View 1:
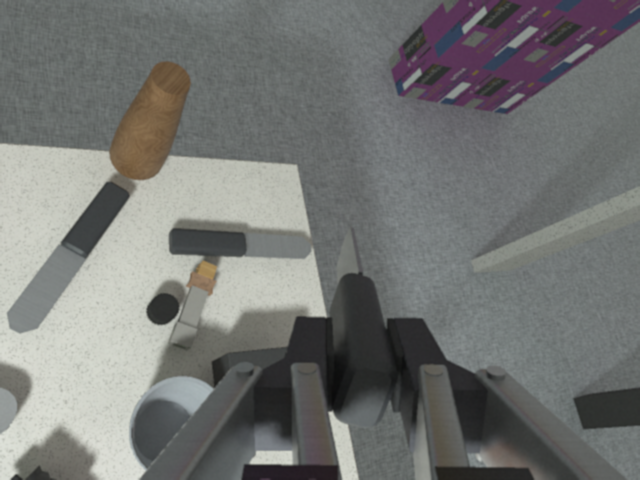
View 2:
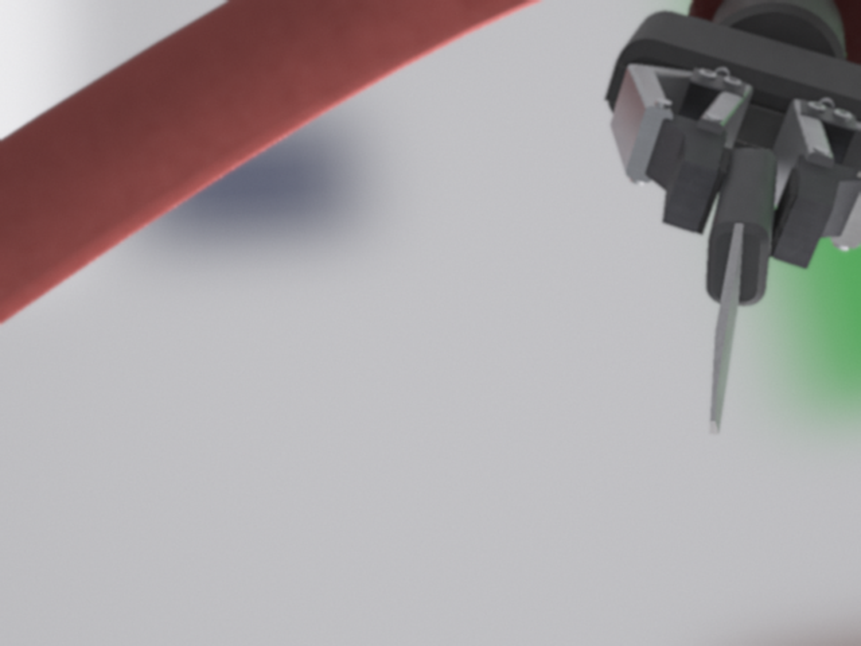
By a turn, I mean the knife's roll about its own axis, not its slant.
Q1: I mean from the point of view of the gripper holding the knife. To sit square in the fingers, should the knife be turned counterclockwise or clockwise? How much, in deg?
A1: Counterclockwise, 16°
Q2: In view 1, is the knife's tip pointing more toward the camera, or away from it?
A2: Away
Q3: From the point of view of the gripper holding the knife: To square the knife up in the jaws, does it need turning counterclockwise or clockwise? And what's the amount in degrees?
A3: Counterclockwise, 16°
